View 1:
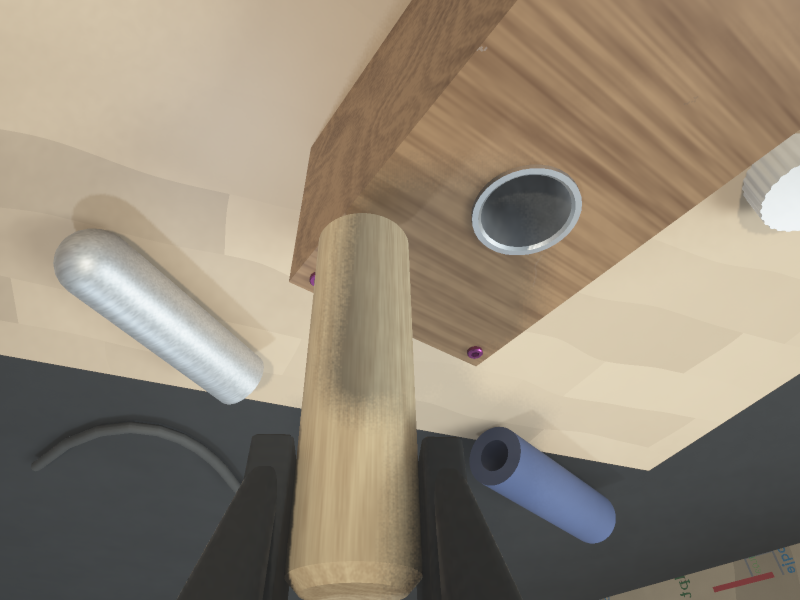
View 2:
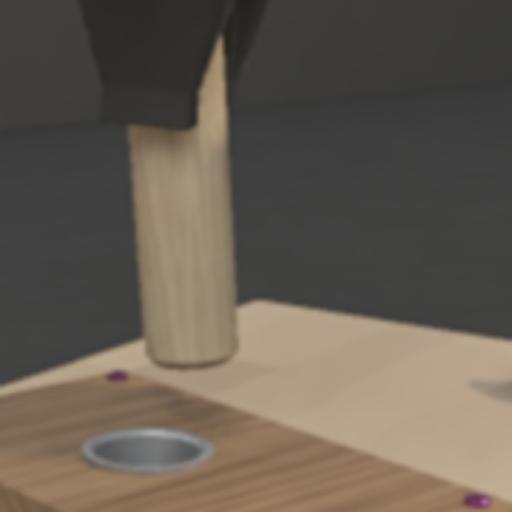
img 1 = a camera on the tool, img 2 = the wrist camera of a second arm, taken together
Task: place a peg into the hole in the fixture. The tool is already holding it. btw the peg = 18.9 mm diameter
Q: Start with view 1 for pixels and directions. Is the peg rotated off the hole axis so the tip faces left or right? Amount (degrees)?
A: 1° right

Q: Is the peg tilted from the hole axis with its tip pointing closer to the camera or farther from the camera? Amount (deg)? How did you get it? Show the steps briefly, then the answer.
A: Tip at (363, 240)
50 mm back along its center line: (357, 469)
If it were straight, that would be at (356, 458)
The difference has a component of 12.2 px farther from the camera
At about 3.32 px/mm, that's 12.2 / 3.32 = 3.7 mm
Its tail end leans asin(3.7 / 50) = 4° that way, so its tip points closer to the camera
So: 4° closer

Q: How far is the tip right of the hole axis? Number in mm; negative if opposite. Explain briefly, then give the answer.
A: Tip at (363, 240), hole at (526, 214)
Gap along the axis ≈ 7.2 mm
Pushed straight in, it lands at (364, 218)
Its miss has a component of 161.0 px left
Scale that way ≈ 4.54 px/mm
Offset = 161.0 / 4.54 = 35.5 mm
So: -35.5

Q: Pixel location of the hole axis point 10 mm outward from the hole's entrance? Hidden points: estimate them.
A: (535, 244)

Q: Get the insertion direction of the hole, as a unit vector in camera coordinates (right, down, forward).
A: [-0.02, -0.73, 0.68]

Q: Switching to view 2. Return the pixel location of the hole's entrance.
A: (147, 448)

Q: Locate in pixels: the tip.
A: (192, 361)

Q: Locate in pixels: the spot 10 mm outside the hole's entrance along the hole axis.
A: (147, 396)

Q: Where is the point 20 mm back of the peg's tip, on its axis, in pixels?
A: (186, 263)

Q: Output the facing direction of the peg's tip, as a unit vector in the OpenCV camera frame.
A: [0.08, 0.95, 0.30]

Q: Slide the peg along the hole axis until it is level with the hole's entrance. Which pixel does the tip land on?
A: (192, 395)
